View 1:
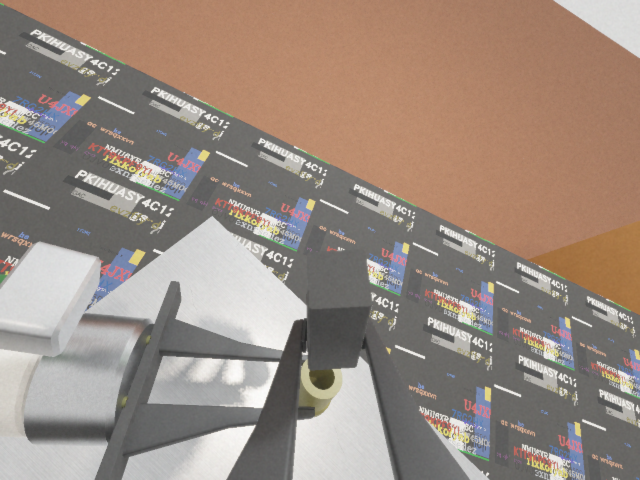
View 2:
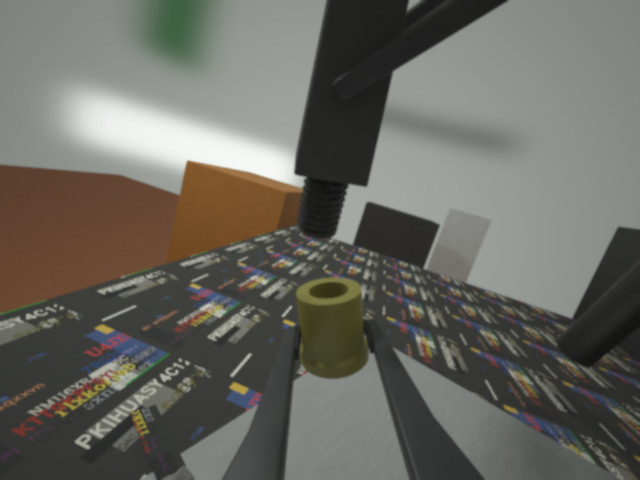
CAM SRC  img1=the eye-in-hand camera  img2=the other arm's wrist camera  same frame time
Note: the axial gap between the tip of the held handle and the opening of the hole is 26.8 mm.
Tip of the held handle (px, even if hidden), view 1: (330, 351)
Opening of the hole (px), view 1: (322, 375)
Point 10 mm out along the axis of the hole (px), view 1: (326, 369)
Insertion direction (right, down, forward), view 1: [-0.28, 0.69, 0.67]
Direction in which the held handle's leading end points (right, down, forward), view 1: [0.01, 0.50, 0.87]
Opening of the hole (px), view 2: (328, 289)
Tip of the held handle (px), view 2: (316, 228)
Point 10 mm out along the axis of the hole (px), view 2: (326, 266)
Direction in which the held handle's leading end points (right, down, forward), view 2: [-0.19, 0.84, 0.51]
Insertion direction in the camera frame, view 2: [0.09, 0.96, 0.25]
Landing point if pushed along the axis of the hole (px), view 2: (322, 293)
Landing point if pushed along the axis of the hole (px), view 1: (316, 371)
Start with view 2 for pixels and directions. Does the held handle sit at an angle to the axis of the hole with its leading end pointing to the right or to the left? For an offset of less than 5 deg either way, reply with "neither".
Left
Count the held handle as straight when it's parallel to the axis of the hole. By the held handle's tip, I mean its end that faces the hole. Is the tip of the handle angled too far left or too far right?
Too far left
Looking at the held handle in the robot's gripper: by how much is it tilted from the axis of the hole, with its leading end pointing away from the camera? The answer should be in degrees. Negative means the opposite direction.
+17.7
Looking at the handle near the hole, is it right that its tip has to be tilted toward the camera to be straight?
Yes
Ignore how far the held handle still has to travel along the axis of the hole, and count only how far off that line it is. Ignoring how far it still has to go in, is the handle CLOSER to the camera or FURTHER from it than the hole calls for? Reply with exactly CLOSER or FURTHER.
CLOSER
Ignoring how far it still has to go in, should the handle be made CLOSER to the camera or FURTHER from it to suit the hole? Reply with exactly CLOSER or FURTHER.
FURTHER
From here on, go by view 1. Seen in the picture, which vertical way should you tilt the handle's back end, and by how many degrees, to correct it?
Up, 16.3°
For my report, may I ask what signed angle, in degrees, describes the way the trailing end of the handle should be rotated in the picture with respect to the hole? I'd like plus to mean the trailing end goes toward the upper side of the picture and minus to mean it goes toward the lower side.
+16.3°
